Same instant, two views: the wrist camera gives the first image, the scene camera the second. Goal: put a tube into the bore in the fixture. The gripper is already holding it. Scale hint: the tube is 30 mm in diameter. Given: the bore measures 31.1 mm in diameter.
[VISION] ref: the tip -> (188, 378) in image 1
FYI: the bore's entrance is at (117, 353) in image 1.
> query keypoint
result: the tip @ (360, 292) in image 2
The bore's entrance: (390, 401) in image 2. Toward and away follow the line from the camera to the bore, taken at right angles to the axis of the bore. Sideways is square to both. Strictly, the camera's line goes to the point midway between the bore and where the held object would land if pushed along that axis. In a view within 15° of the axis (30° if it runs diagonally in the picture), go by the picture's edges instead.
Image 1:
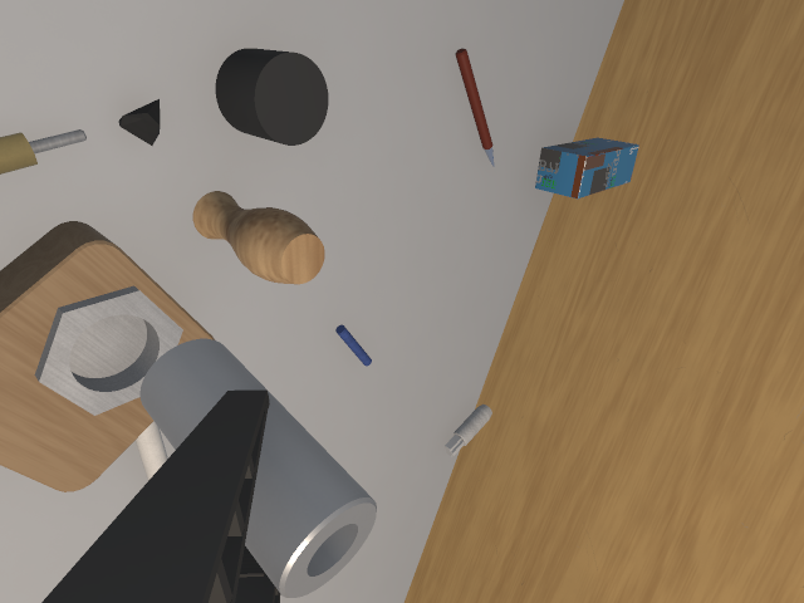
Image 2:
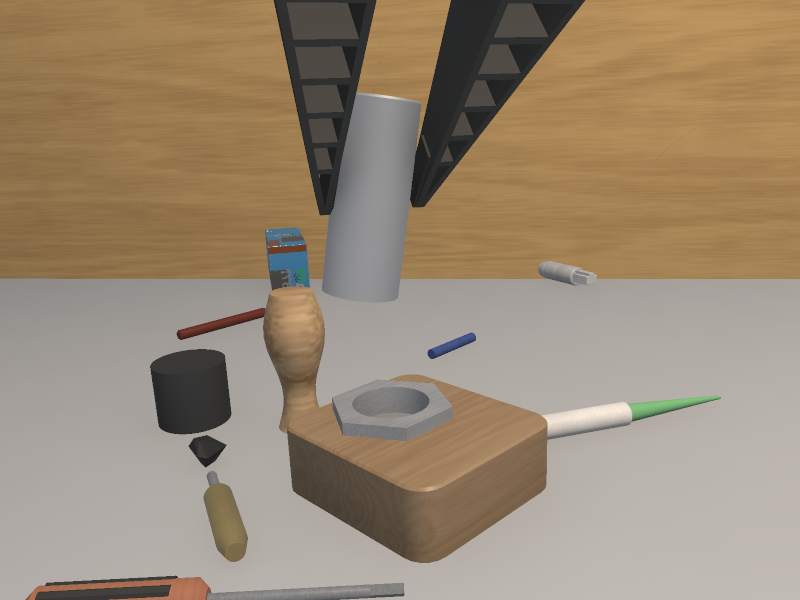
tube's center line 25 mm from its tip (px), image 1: (228, 426)
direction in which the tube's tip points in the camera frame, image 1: [-0.69, -0.49, 0.53]
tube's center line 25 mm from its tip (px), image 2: (367, 229)
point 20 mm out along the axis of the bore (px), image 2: (388, 354)
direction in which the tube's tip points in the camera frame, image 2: [-0.12, 0.97, 0.22]
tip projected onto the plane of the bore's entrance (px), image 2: (366, 397)
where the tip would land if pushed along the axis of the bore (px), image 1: (133, 326)
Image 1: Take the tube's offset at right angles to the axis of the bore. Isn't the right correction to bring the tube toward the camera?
No
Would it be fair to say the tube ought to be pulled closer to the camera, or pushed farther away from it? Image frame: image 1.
pushed
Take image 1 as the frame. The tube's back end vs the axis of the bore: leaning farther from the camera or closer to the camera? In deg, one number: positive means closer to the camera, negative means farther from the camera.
-9
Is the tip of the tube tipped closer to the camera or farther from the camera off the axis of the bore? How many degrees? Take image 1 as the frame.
9 deg closer
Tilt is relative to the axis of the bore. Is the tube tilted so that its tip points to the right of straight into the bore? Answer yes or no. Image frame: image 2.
no
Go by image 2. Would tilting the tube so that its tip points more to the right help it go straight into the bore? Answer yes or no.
yes
